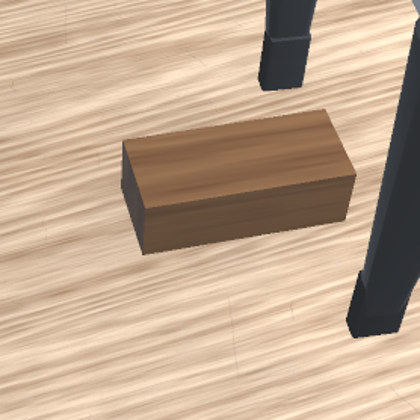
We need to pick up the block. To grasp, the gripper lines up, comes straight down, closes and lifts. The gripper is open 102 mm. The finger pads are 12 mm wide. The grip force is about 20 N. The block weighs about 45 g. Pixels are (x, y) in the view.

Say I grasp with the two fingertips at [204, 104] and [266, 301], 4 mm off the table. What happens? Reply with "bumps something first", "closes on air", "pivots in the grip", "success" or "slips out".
success
